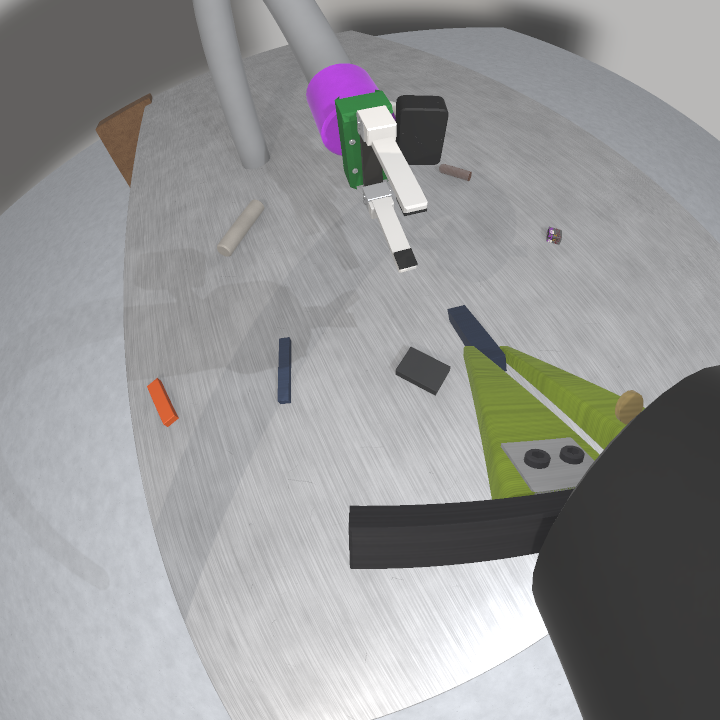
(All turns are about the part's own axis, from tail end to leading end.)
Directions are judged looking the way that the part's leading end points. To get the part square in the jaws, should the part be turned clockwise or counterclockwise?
clockwise
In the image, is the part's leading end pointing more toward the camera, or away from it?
away
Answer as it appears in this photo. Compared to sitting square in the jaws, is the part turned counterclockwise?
yes
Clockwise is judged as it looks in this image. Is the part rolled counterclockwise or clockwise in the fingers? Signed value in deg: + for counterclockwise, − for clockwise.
15
